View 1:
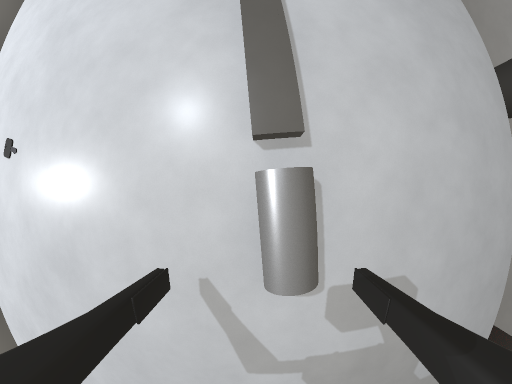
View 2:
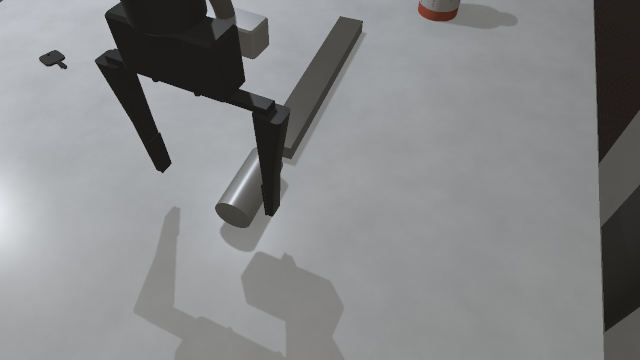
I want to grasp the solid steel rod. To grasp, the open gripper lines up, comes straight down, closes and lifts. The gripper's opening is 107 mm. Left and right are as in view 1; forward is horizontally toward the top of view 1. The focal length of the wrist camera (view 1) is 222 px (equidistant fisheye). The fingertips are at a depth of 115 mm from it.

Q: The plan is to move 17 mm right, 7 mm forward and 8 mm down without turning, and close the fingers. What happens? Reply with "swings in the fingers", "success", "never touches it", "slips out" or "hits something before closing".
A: slips out
